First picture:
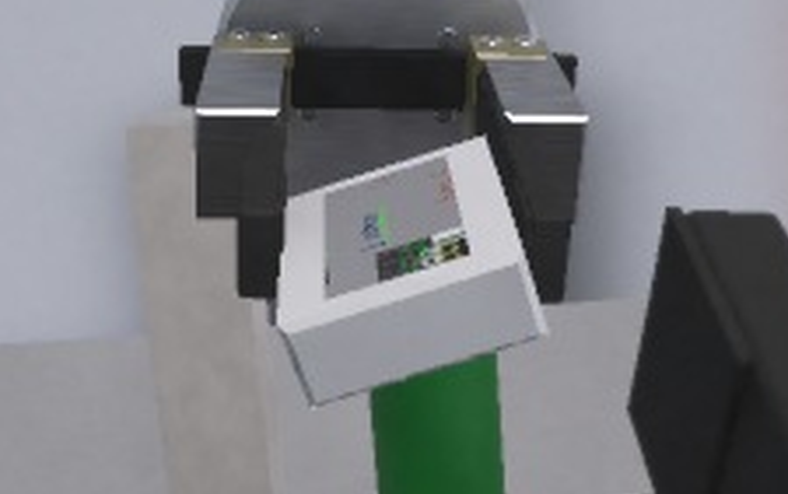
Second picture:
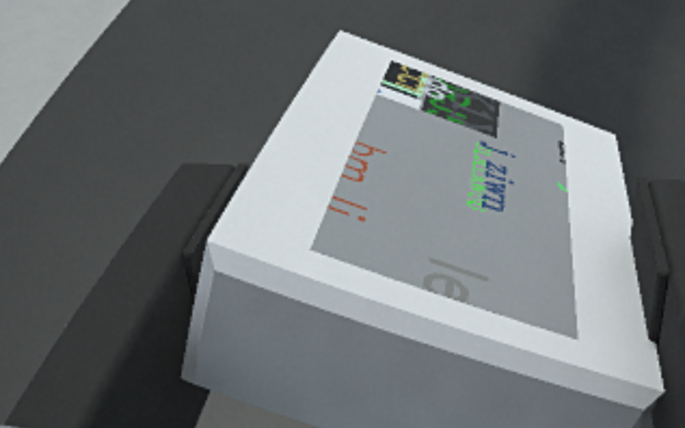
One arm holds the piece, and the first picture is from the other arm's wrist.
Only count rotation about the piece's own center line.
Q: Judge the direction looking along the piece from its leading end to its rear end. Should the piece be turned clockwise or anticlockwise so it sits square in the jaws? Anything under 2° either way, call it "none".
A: Clockwise
